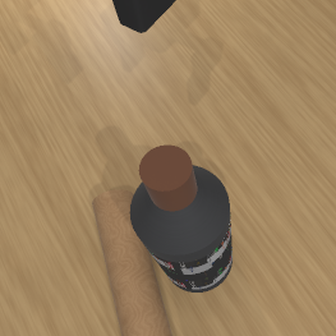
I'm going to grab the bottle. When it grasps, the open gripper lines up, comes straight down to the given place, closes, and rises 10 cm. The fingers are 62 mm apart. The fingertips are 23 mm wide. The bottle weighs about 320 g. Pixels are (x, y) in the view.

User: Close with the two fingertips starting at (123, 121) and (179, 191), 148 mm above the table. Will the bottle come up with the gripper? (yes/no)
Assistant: no
